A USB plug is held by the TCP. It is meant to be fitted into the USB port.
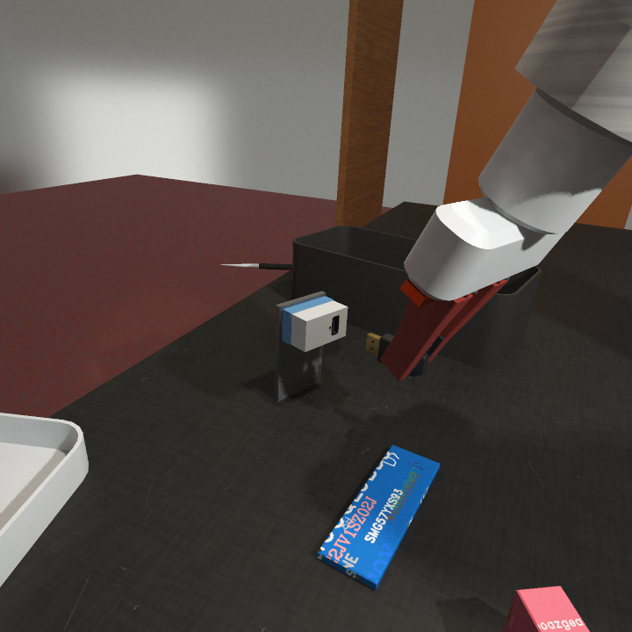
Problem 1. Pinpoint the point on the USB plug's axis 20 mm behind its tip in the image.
[392, 351]

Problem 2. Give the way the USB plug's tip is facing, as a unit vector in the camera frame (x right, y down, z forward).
[-0.74, -0.30, 0.60]

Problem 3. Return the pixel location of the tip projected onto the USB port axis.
[367, 341]

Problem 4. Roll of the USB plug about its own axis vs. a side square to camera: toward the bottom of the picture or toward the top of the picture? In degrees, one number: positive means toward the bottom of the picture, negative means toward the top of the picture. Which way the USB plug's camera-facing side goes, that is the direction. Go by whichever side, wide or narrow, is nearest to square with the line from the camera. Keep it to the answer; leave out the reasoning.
+31

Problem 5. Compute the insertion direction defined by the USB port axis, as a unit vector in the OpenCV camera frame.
[-0.69, -0.33, 0.65]

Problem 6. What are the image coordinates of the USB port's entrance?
[335, 325]

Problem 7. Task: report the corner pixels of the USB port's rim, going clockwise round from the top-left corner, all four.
[333, 318], [338, 316], [337, 332], [332, 334]

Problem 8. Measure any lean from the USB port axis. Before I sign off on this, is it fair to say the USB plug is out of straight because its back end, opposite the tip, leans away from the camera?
Yes

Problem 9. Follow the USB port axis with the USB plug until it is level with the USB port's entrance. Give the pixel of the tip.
[335, 325]

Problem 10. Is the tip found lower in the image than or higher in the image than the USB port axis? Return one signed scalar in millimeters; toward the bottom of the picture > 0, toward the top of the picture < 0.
+0.1

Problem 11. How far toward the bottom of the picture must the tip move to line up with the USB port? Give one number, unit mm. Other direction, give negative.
-0.1

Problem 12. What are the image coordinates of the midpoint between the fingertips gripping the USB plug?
[404, 362]

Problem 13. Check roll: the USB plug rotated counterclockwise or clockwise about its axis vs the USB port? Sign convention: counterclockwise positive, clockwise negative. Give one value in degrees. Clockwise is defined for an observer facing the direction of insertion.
0

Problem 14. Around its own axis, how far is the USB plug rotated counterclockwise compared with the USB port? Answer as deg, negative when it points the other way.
0

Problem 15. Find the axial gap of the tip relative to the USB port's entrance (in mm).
31.0

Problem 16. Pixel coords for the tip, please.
[367, 341]
